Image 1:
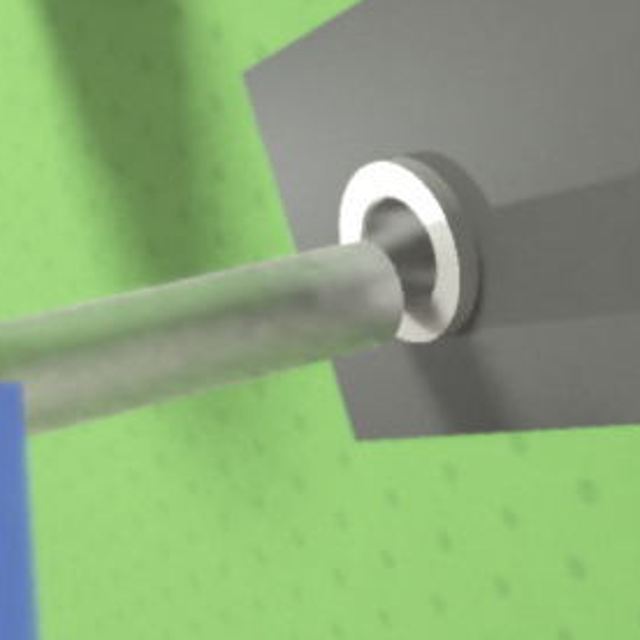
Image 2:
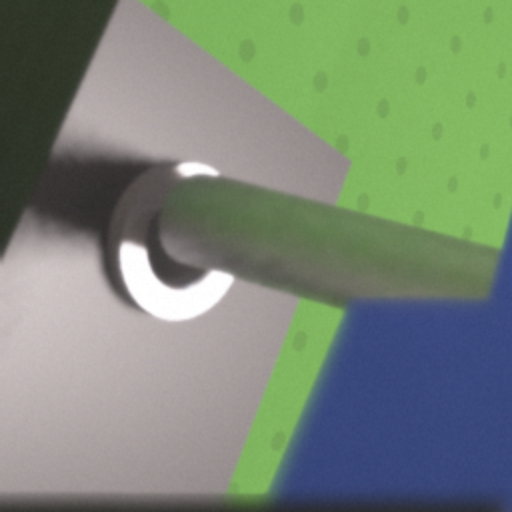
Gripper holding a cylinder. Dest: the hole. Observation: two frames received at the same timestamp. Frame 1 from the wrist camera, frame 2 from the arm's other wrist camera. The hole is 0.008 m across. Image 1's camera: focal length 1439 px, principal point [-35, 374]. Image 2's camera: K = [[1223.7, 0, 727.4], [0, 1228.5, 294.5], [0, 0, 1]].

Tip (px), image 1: [374, 291]
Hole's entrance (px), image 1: [397, 253]
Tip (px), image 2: [189, 215]
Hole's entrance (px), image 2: [186, 242]
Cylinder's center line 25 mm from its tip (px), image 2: [445, 286]
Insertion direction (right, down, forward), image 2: [-0.92, -0.17, 0.36]
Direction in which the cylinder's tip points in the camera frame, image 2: [-0.92, -0.24, 0.31]
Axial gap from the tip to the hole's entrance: 1 mm
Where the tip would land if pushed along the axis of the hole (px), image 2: [176, 213]
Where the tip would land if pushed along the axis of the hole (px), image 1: [392, 286]
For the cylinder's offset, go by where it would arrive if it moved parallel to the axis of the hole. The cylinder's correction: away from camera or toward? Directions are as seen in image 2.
Away from the camera.
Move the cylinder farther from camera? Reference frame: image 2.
Yes
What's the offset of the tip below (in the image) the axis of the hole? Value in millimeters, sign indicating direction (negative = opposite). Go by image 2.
-2
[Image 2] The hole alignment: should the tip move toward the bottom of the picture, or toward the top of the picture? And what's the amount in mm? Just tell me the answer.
Down, 2 mm
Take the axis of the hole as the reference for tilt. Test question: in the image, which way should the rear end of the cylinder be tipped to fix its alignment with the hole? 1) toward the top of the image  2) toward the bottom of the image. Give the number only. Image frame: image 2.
1
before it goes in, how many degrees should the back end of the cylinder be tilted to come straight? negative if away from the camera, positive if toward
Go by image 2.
+3°
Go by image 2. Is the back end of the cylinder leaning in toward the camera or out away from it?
away
